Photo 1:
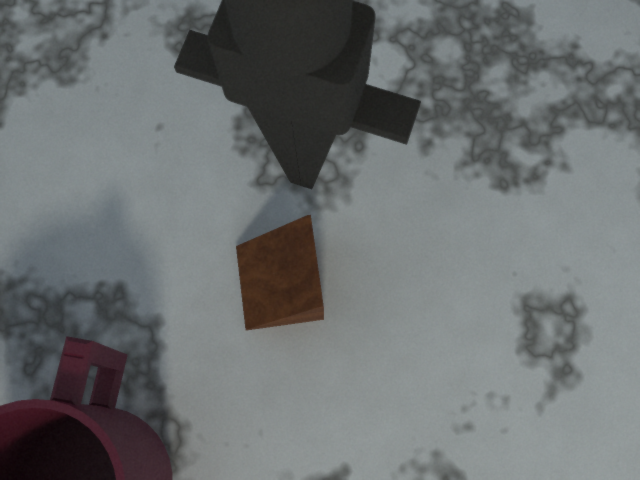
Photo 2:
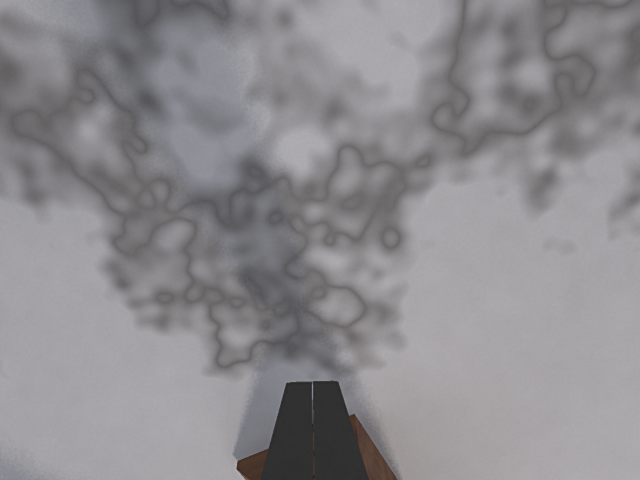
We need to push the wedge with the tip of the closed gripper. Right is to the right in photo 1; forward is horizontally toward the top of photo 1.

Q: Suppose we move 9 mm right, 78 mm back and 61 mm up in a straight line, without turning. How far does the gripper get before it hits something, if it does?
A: About 28 mm
